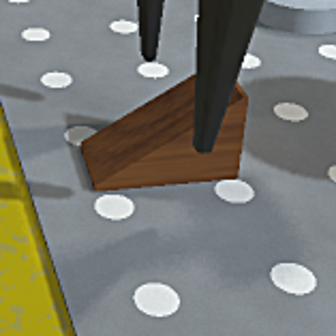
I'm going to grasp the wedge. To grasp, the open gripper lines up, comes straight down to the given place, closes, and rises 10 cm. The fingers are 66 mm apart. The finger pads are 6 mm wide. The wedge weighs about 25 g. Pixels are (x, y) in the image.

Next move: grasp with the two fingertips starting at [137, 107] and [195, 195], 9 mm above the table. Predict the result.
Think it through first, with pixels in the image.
Way in: clear.
The fingers overlap it by 17 mm from their tips.
Width at the pads: 30 mm
Once gripped, the pads press on it about 5° from head-on.
Weight: about 25 g
Center of mass: [178, 134], 7 mm horizontally from the middle of where it's gripped
The pads can hold that.
Answer: It's held firmly, and lifts cleanly.
